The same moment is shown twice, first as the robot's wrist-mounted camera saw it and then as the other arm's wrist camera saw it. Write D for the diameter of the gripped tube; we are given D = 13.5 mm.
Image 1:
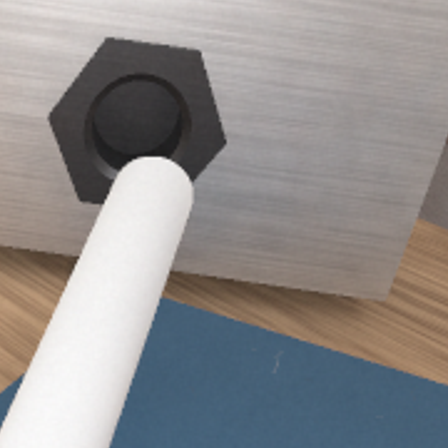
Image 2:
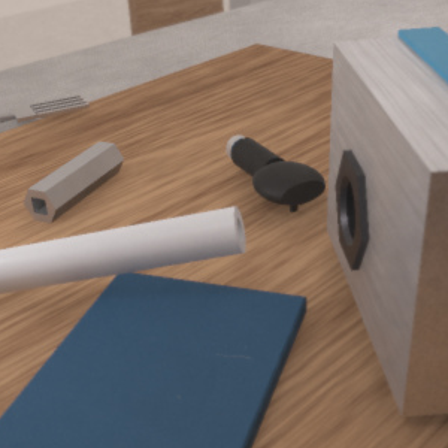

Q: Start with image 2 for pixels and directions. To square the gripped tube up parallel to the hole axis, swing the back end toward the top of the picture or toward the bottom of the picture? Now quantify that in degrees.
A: up, 6 degrees
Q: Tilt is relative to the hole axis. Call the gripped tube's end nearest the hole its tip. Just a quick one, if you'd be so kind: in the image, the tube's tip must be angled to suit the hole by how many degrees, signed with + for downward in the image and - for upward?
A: +6°
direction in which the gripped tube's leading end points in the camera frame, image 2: [0.96, -0.15, -0.24]
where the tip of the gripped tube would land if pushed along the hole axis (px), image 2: (348, 221)
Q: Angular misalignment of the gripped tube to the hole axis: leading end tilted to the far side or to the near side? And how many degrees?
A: near side, 15 degrees
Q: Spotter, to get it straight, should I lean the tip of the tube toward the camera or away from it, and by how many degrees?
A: Away from the camera, 15°
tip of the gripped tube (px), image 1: (152, 195)
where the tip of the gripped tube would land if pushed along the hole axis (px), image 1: (148, 143)
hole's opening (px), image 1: (137, 130)
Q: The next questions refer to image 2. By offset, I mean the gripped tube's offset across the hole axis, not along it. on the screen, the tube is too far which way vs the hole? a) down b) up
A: a
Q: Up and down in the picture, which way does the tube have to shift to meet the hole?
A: Up
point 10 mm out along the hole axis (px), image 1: (137, 145)
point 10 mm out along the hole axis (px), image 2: (312, 213)
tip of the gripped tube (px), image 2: (240, 229)
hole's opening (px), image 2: (347, 210)
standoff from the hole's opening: 31 mm
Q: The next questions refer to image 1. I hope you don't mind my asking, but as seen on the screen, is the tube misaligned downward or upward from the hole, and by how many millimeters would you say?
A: Downward, 2 mm
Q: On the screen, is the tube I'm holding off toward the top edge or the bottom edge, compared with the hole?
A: bottom
